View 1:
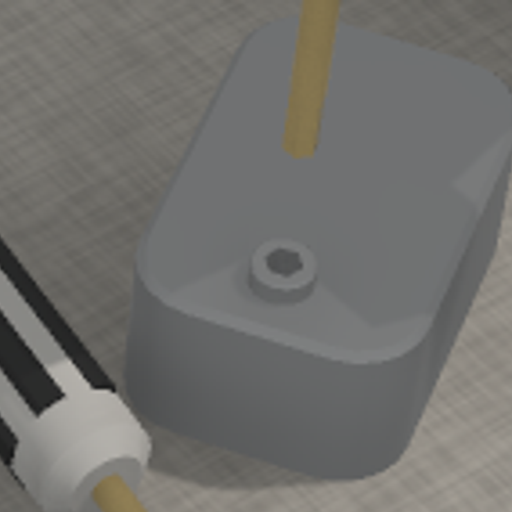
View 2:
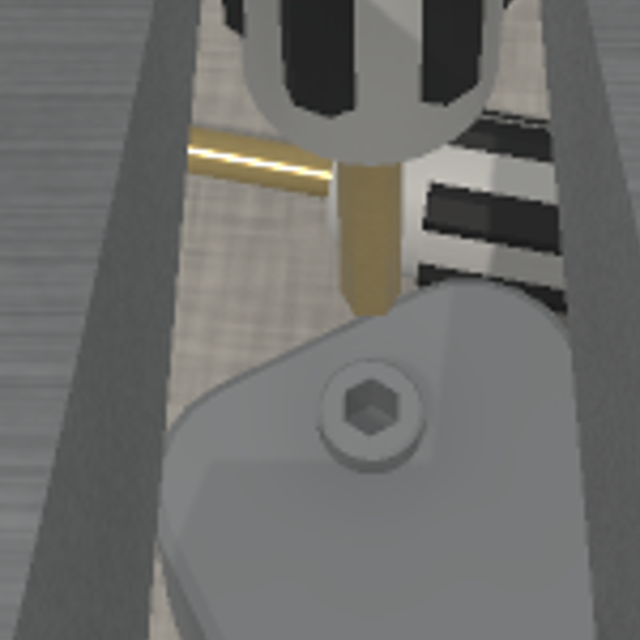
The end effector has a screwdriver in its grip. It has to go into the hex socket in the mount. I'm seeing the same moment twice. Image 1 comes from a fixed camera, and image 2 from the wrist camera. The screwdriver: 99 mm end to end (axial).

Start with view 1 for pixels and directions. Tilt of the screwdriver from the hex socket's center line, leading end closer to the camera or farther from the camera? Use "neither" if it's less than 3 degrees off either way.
neither
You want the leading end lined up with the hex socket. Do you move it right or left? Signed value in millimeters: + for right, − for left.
0.0
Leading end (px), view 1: (299, 147)
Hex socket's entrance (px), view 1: (283, 262)
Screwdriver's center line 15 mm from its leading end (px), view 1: (312, 62)
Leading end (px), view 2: (370, 293)
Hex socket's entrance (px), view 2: (371, 407)
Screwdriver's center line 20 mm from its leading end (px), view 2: (370, 169)
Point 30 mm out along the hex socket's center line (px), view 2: (372, 244)
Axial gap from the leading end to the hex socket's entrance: 21.3 mm
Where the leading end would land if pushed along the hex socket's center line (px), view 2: (370, 405)
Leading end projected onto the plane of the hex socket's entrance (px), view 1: (283, 263)
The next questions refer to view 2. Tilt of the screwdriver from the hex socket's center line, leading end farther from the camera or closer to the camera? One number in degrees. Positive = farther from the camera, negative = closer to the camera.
0
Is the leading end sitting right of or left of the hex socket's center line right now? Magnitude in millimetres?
0.1 mm left
